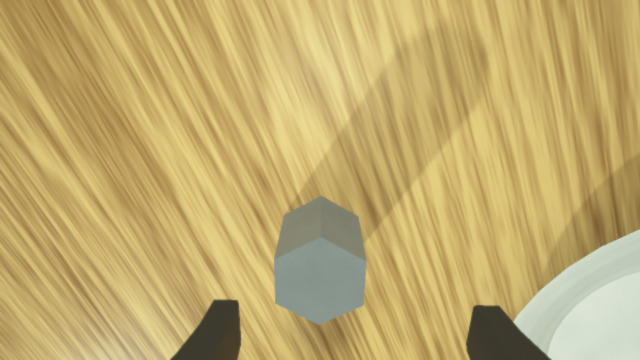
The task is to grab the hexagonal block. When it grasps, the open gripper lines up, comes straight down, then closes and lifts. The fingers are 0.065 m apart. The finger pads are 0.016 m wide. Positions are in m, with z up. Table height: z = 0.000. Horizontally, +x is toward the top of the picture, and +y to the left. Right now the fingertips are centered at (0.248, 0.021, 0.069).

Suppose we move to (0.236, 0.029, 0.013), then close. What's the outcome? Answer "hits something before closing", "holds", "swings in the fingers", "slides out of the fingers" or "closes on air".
holds
